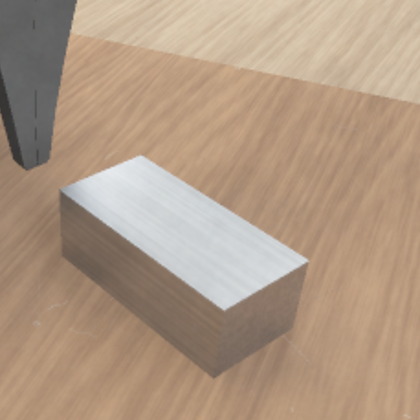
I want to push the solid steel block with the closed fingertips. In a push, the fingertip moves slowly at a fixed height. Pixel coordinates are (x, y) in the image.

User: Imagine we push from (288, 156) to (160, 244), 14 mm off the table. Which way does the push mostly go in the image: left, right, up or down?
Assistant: left

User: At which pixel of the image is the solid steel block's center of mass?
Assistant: (174, 257)

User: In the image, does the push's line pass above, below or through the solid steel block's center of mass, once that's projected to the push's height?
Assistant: Above it

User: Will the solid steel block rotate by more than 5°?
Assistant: Yes
